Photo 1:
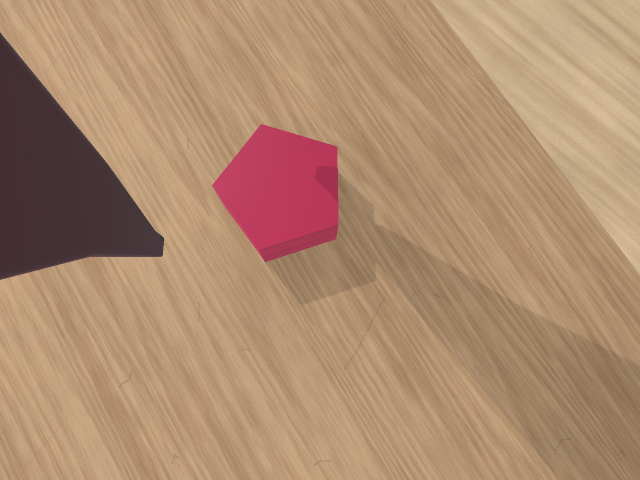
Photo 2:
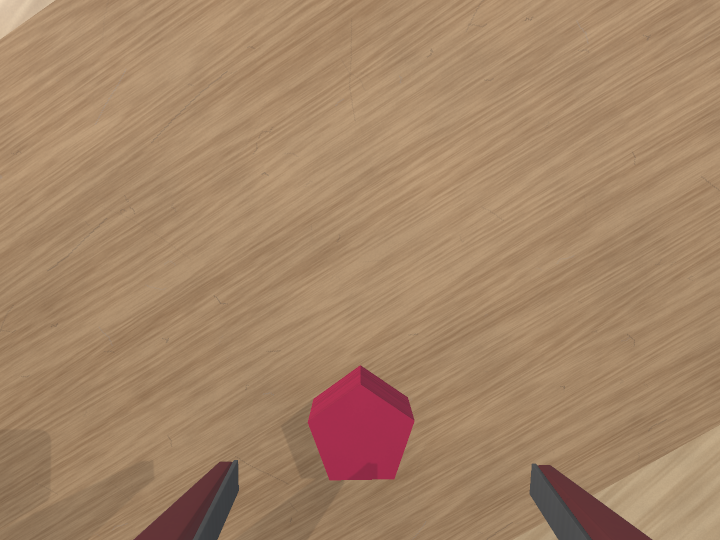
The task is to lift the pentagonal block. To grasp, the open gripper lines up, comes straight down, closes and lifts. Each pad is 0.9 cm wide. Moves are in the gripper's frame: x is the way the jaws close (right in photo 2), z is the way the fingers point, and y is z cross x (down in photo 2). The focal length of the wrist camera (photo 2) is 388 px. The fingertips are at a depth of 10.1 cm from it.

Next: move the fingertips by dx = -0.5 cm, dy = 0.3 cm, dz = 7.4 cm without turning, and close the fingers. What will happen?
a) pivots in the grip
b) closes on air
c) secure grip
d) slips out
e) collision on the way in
d

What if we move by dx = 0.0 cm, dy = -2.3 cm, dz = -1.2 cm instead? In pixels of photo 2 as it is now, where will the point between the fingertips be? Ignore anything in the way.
[391, 413]

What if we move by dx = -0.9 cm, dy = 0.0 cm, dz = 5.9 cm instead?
[352, 382]
